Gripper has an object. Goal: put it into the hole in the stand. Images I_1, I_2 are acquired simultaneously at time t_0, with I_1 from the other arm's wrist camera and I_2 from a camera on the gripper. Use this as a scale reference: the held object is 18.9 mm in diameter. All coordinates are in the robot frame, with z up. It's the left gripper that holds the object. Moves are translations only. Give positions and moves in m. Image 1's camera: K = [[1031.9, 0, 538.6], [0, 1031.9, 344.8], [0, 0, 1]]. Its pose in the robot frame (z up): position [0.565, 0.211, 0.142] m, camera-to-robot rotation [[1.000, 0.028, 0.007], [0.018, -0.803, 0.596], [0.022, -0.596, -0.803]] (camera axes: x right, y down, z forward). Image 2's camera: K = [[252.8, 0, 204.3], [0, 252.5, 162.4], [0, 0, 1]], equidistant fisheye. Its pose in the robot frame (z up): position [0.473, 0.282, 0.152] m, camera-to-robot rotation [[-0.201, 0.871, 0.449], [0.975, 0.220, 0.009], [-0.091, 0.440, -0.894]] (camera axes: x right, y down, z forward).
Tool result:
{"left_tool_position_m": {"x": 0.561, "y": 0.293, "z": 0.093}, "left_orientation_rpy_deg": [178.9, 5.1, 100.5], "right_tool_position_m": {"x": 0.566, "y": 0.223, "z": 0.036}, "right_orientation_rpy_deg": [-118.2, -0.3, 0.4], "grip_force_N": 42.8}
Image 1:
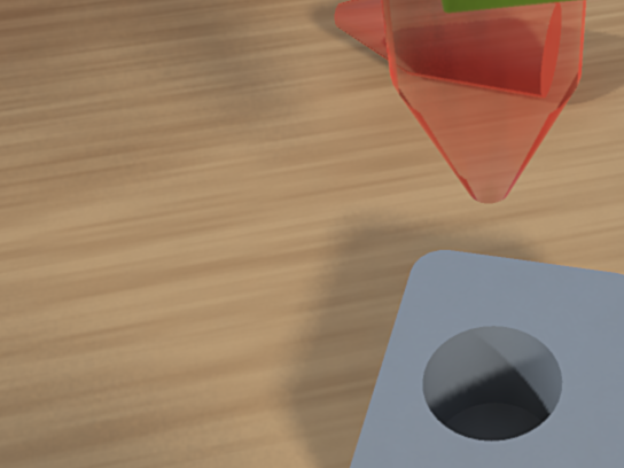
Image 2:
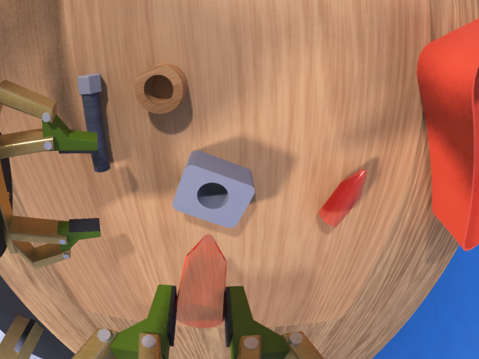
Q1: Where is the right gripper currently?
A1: {"x": 0.566, "y": 0.223, "z": 0.036}

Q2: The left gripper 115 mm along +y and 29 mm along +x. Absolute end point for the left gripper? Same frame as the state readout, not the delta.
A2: {"x": 0.590, "y": 0.408, "z": 0.093}
